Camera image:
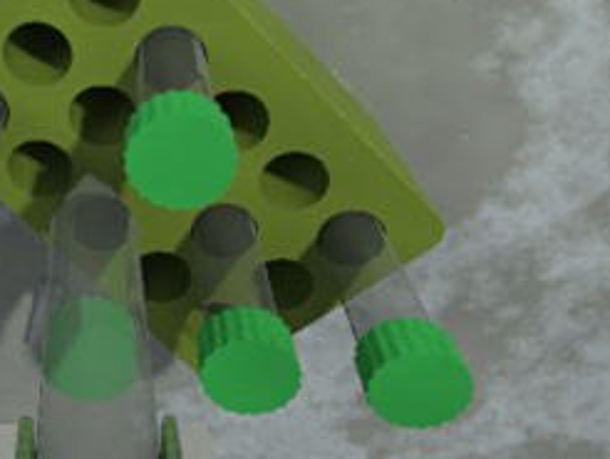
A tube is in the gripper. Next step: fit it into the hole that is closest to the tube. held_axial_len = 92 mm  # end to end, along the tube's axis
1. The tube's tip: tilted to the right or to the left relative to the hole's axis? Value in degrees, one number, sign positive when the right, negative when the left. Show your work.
Tip at (92, 180)
50 mm back along its center line: (96, 370)
If it were straight, that would be at (70, 358)
The difference has a component of 27.4 px to the right
At about 6.33 px/mm, that's 27.4 / 6.33 = 4.3 mm
Its rear end leans asin(4.3 / 50) = 5° that way, so its tip points to the left
Answer: -5
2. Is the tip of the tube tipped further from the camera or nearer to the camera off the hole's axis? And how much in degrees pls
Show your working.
Tip at (92, 180)
50 mm back along its center line: (96, 370)
If it were straight, that would be at (70, 358)
The difference has a component of 9.4 px further from the camera
At about 4.81 px/mm, that's 9.4 / 4.81 = 2.0 mm
Its rear end leans asin(2.0 / 50) = 2° that way, so its tip points nearer to the camera
Answer: 2 degrees nearer
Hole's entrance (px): (102, 116)
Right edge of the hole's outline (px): (137, 120)
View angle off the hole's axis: 28 degrees
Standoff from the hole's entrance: 34.4 mm
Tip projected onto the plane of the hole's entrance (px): (100, 110)
